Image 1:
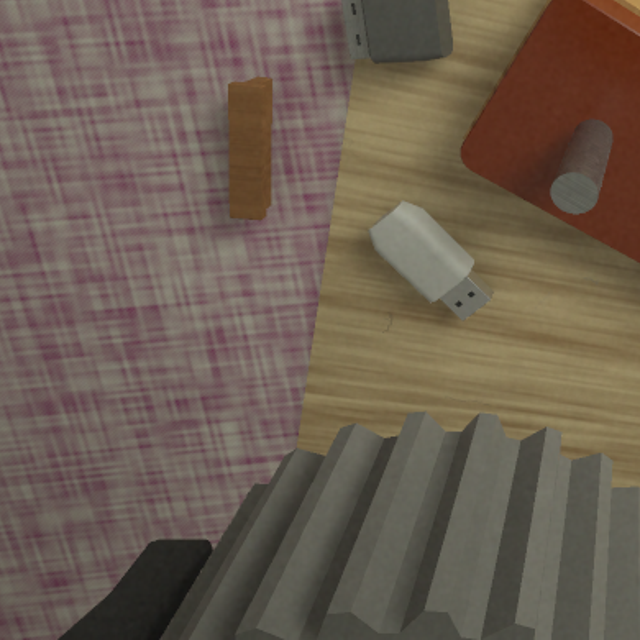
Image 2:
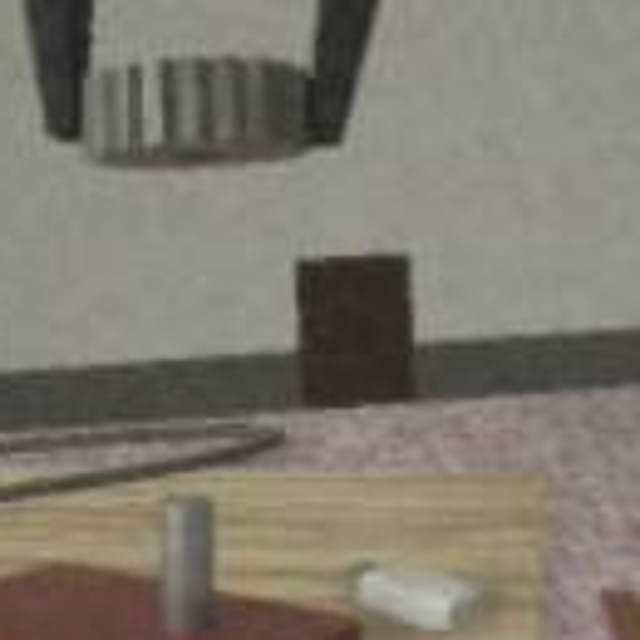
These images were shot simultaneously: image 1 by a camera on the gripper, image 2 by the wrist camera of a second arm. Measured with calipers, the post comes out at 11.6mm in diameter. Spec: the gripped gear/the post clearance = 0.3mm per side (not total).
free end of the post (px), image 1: (574, 193)
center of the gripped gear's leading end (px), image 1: (454, 559)
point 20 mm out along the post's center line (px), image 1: (556, 247)
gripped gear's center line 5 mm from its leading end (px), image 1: (441, 611)
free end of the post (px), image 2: (186, 499)
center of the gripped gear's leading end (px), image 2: (198, 156)
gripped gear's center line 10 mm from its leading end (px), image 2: (196, 110)
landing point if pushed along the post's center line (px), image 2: (191, 497)
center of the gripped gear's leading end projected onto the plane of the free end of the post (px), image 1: (571, 204)
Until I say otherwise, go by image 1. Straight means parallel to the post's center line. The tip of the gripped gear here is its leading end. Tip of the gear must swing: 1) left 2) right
2
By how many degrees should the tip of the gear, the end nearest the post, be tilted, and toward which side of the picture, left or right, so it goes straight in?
4° to the right
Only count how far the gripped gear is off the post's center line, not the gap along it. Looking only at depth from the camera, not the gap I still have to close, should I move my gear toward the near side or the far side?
Toward the near side.
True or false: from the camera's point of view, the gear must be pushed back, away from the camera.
False
